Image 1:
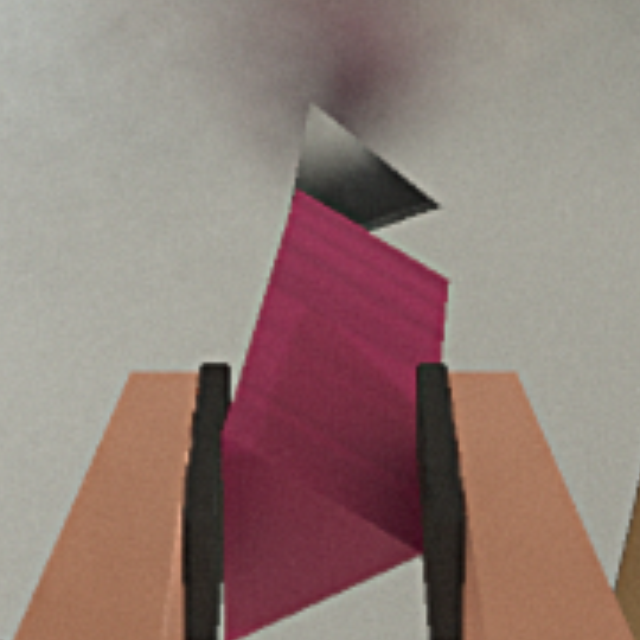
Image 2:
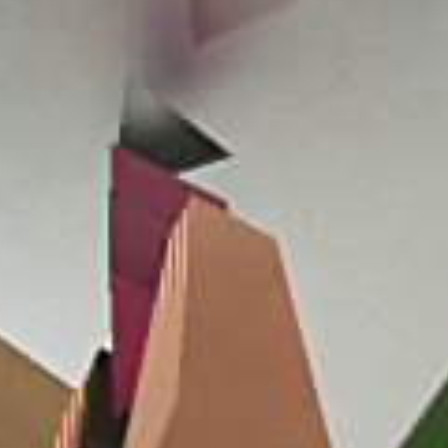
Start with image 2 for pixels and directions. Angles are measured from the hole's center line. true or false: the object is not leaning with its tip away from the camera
false

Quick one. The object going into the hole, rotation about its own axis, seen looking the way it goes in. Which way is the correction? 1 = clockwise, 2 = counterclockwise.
1

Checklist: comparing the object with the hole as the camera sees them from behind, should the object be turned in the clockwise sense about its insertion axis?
Yes

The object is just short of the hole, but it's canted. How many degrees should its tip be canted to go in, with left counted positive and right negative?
-3°

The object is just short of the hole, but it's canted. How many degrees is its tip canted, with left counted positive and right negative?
+3°
